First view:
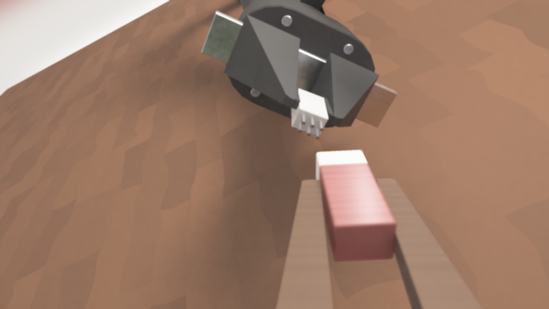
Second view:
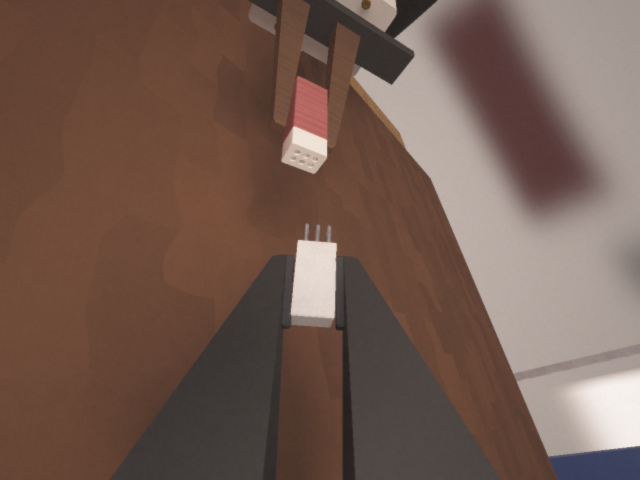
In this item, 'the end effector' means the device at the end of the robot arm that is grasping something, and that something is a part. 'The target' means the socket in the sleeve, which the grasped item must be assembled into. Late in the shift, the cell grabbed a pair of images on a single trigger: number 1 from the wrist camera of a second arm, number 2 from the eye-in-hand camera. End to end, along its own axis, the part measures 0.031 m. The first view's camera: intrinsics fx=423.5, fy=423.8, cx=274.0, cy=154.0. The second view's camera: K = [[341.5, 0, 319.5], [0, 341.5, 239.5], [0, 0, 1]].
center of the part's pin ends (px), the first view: (310, 130)
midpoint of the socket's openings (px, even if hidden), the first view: (338, 166)
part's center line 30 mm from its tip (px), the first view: (307, 101)
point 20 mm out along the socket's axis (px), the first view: (329, 139)
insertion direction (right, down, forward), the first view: [0.02, 0.44, -0.90]
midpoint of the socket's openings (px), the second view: (304, 159)
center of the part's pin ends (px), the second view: (317, 229)
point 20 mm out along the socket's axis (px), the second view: (301, 204)
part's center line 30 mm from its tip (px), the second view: (311, 319)
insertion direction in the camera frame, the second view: [0.02, -0.86, 0.51]
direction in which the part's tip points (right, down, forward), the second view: [0.05, -0.84, 0.55]
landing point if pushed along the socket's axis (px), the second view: (319, 164)
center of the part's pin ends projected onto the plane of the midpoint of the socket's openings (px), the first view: (319, 166)
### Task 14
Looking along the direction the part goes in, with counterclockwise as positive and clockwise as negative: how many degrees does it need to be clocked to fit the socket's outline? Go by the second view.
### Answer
-24°
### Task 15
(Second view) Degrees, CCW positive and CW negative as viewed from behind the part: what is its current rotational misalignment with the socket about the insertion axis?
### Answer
24°
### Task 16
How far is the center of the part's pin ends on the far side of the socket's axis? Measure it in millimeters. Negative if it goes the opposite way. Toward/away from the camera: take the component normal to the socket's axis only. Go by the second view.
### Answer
2.1
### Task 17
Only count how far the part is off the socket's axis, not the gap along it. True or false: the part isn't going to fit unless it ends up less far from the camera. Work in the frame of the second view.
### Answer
True
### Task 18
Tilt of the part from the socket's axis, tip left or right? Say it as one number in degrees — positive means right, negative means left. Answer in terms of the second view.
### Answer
2
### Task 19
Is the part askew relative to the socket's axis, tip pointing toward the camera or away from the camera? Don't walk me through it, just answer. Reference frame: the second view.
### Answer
away
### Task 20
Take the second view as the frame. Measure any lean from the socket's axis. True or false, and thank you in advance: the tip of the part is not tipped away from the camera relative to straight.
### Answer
False
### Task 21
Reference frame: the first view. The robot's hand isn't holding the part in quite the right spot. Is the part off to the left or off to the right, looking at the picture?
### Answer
It's off to the left.
